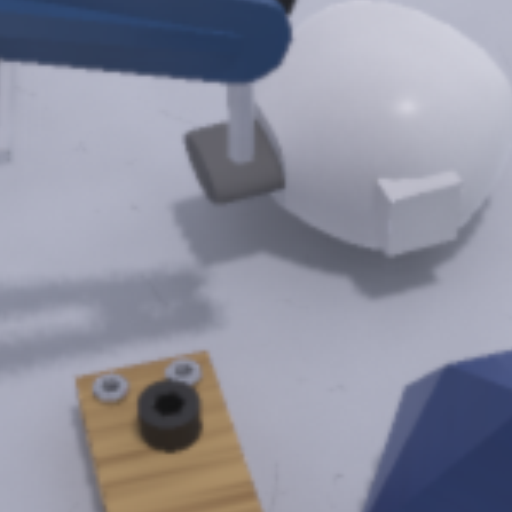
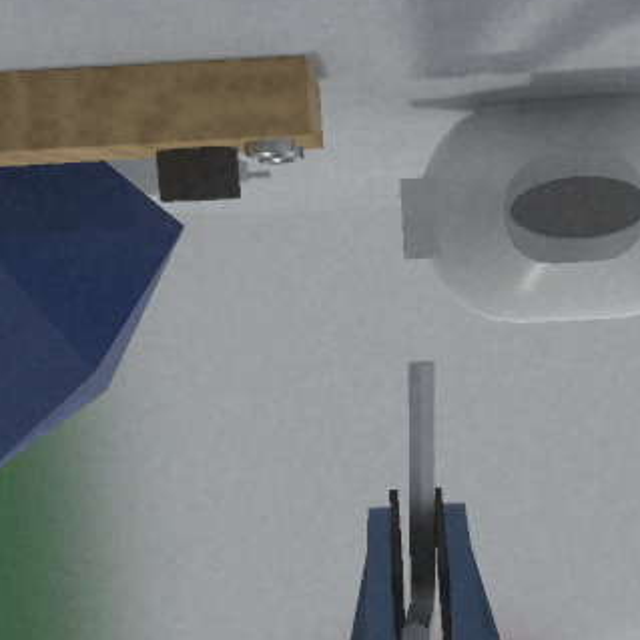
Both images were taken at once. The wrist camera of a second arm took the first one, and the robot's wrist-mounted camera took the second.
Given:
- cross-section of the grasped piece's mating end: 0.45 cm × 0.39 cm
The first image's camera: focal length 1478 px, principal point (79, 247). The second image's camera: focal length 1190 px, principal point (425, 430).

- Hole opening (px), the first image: (168, 403)
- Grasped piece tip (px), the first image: (241, 156)
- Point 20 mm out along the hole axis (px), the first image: (161, 317)
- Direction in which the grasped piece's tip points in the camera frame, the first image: [0.09, 0.70, 0.71]
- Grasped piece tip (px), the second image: (421, 362)
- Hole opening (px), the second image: (200, 199)
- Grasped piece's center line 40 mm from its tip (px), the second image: (423, 615)
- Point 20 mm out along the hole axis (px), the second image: (213, 351)
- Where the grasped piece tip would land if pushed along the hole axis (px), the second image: (412, 192)
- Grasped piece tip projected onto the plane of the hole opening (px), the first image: (245, 266)

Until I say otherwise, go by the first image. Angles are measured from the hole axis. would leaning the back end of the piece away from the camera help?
yes

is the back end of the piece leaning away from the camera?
no

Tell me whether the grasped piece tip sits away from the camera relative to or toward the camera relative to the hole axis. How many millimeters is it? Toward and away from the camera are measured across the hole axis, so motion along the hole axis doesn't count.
Away, 31.5 mm

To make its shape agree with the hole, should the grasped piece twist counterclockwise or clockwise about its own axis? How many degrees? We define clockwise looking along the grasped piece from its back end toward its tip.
Hard to tell from this view: somewhere between 18 degrees clockwise and 12 degrees counterclockwise. A closer look or another angle would help.
